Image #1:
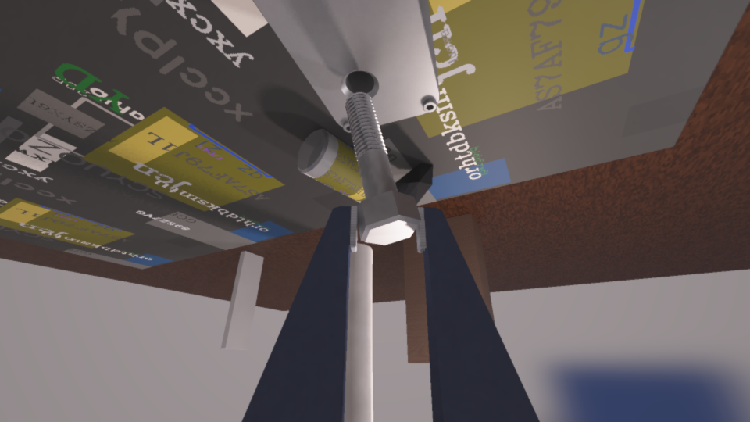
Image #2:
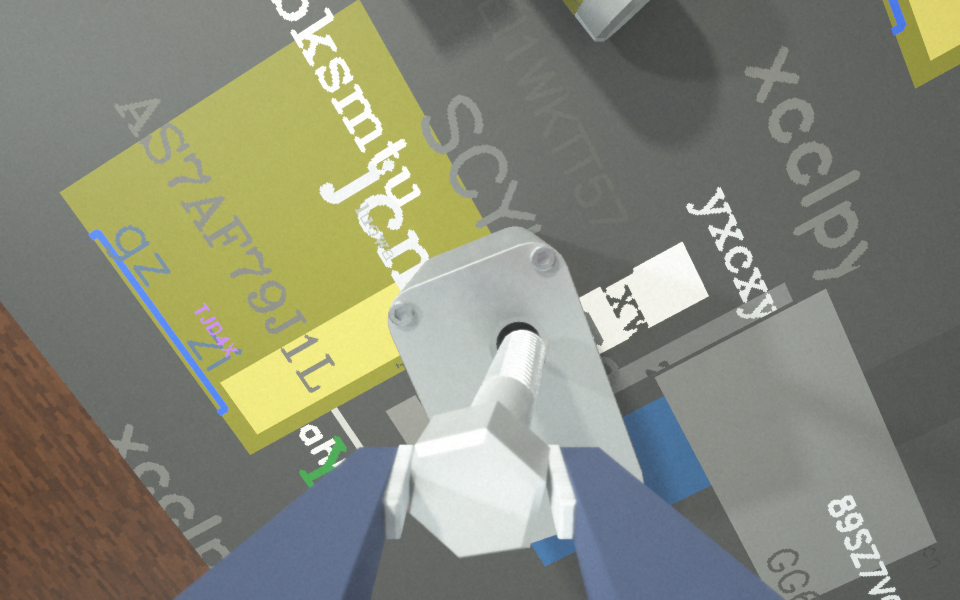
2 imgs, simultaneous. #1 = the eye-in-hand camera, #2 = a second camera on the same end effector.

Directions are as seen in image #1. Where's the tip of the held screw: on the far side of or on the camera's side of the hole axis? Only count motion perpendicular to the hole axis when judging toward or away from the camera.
Far side
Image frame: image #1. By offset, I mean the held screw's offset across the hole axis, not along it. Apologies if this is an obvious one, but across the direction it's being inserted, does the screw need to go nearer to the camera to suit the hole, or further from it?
nearer
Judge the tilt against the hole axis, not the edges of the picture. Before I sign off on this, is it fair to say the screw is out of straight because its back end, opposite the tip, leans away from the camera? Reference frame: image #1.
No
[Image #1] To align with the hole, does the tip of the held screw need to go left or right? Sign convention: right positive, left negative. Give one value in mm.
0.3
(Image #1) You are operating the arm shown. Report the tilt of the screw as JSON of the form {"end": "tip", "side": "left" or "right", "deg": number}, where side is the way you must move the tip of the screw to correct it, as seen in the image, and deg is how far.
{"end": "tip", "side": "right", "deg": 11.7}
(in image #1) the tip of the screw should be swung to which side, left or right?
right
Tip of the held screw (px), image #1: [358, 102]
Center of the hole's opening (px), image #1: [359, 86]
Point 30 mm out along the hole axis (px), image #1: [357, 141]
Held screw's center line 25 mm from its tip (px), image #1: [369, 148]
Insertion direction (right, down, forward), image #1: [0.00, -0.90, 0.45]
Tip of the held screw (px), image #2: [523, 351]
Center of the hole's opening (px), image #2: [519, 345]
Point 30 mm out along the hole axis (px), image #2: [530, 388]
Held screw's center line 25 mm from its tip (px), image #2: [509, 391]
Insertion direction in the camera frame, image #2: [0.00, -0.20, 0.98]
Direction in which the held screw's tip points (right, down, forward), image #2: [0.21, -0.23, 0.95]
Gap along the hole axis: 8.5 mm
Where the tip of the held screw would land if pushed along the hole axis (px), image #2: [520, 341]
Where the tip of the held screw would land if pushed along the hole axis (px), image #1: [359, 88]
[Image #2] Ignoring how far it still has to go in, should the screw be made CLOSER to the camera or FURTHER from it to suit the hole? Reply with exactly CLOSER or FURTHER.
FURTHER
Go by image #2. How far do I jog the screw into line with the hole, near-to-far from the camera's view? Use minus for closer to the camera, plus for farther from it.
+1.1 mm
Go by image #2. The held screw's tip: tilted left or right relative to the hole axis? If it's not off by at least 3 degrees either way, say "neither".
Right
